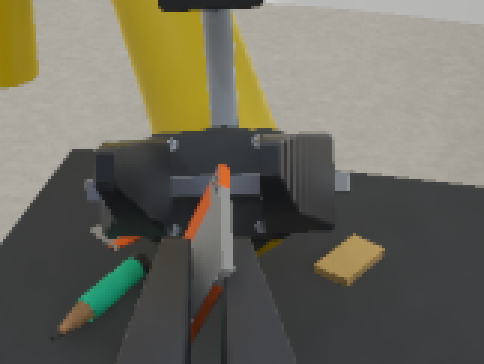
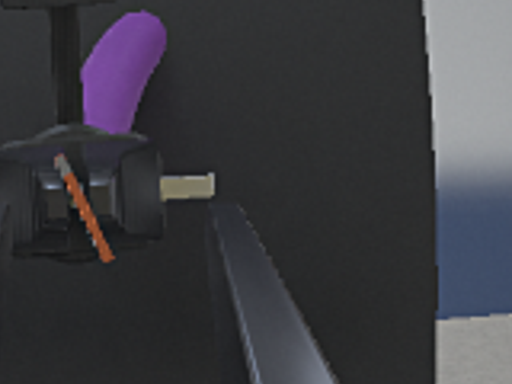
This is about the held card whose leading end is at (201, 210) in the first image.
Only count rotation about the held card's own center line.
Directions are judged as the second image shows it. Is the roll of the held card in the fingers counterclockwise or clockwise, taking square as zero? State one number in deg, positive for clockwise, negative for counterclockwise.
-22
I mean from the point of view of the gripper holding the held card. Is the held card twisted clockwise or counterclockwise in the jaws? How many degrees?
clockwise, 22°
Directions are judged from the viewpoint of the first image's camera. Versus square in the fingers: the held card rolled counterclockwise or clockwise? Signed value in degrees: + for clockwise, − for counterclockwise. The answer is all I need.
22
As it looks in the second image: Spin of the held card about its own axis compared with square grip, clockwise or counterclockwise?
counterclockwise
